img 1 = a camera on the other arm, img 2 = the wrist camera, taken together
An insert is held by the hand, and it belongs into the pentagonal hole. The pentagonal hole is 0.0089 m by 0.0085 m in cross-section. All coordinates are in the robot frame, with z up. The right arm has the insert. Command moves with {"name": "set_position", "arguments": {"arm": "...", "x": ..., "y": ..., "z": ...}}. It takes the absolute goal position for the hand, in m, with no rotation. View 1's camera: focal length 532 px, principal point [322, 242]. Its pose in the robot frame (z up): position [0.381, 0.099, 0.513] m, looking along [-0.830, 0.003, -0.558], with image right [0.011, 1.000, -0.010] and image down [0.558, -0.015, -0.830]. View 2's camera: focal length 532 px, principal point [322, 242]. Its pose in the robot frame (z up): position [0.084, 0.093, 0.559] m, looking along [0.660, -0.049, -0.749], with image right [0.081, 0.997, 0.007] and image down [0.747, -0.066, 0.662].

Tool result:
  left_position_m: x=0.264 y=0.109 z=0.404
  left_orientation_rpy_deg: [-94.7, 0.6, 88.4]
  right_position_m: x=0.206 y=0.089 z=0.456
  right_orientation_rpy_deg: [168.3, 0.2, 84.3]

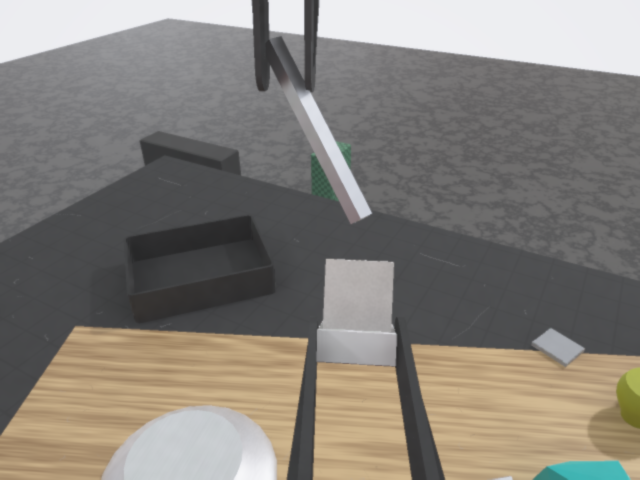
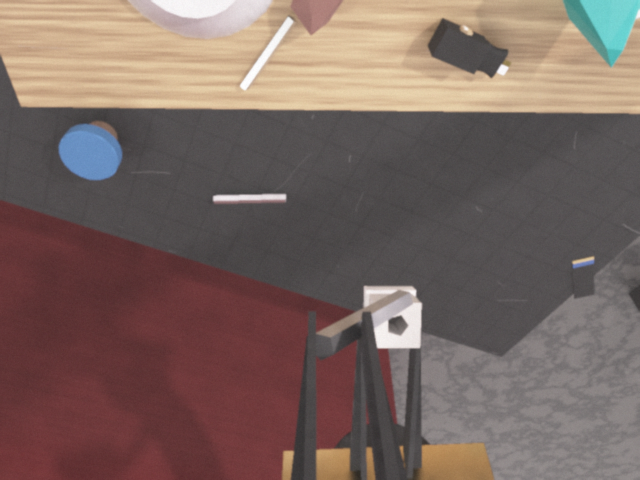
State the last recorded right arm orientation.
[168.3, 0.2, 84.3]

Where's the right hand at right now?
x=0.206 y=0.089 z=0.456
